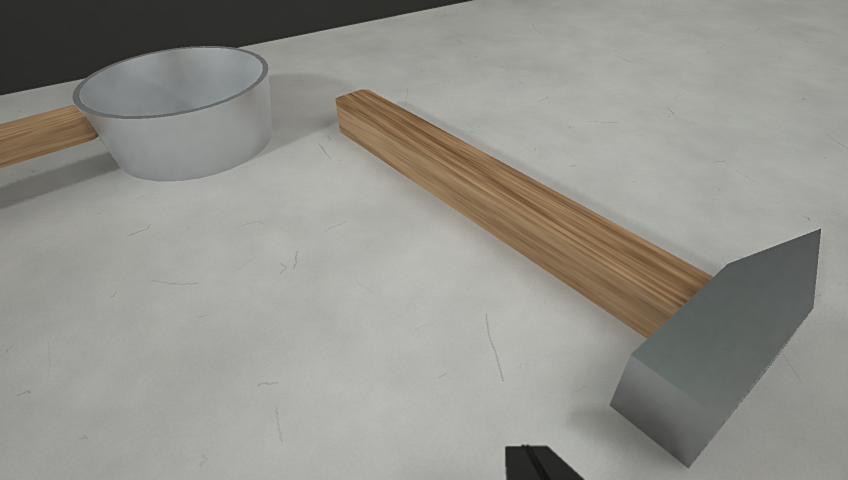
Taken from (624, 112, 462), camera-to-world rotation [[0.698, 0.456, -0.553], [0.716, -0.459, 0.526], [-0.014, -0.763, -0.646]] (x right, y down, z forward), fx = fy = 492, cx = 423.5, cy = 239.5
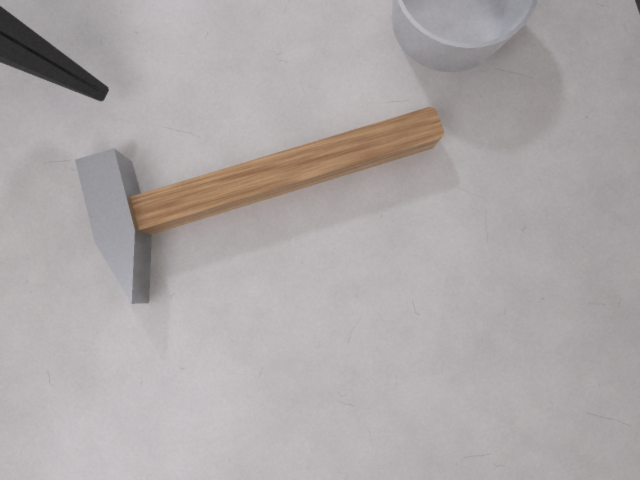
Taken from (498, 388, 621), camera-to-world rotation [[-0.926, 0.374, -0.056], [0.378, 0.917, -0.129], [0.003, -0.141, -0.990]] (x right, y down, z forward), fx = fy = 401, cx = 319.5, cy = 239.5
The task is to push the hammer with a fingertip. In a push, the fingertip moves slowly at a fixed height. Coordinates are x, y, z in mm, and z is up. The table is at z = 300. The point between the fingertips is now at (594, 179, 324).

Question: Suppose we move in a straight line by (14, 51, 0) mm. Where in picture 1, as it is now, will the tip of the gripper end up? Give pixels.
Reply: (654, 374)

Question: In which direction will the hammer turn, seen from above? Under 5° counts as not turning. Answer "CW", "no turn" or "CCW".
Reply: no turn
